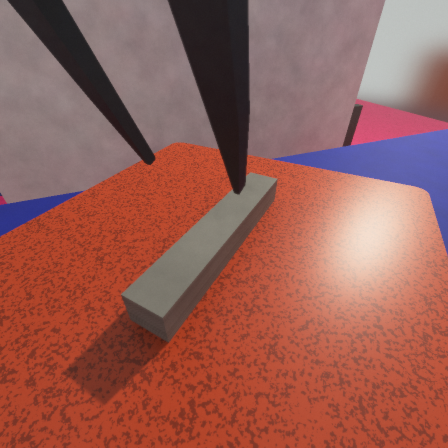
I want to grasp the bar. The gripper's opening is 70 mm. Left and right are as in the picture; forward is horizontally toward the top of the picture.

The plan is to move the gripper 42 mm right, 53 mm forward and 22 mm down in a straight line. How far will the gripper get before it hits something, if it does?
All the way
